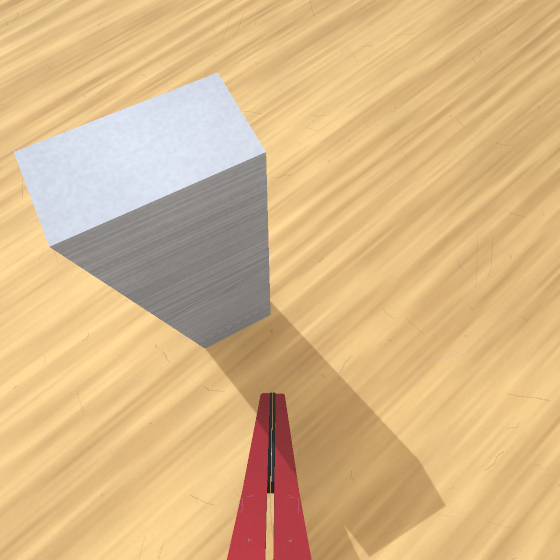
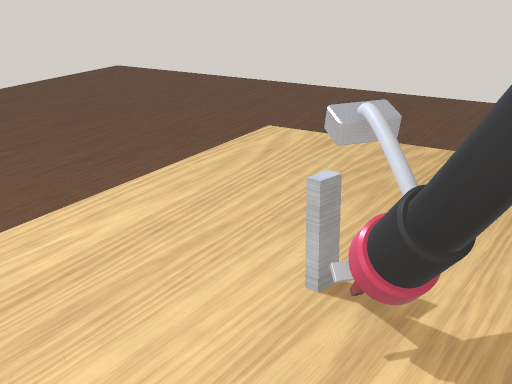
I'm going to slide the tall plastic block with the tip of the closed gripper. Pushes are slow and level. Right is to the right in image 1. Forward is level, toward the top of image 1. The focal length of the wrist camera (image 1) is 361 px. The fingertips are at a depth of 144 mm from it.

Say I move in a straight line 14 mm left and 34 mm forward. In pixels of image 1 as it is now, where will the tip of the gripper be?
(240, 314)

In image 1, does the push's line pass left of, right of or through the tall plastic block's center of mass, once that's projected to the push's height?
Right of it

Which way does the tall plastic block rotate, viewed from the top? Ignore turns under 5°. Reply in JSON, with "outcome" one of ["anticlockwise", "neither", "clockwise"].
{"outcome": "anticlockwise"}

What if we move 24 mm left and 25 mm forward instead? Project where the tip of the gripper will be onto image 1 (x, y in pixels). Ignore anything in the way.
(214, 335)
